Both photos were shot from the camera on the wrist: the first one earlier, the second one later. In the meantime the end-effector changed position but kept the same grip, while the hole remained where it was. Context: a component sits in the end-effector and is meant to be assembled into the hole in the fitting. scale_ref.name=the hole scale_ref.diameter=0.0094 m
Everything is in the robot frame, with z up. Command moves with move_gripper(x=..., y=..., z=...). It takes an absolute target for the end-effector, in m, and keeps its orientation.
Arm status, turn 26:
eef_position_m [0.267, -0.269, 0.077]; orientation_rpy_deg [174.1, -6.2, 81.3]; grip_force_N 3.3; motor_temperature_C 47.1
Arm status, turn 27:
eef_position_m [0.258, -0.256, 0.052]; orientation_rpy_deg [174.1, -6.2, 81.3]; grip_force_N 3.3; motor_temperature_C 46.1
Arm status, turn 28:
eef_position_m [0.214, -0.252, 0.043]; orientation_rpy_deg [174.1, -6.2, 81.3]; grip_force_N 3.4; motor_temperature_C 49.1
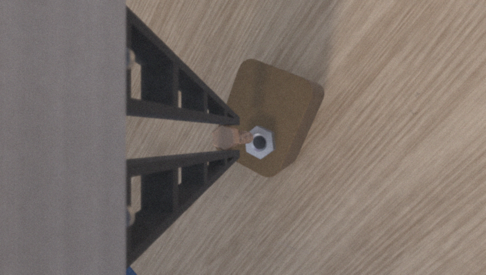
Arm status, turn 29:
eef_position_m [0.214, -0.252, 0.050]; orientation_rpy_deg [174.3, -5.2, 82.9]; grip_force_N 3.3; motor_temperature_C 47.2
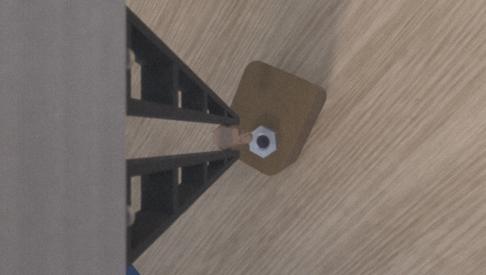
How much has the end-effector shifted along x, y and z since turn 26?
[-0.053, 0.017, -0.027]
